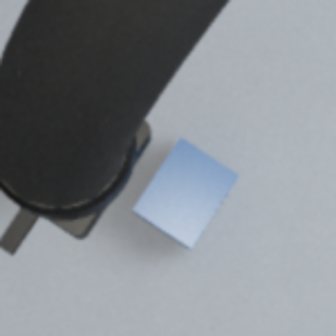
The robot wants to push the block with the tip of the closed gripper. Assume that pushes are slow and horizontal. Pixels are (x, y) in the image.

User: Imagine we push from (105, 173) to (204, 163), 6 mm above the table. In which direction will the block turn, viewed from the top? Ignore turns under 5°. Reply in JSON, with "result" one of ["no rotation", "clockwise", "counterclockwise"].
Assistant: {"result": "clockwise"}
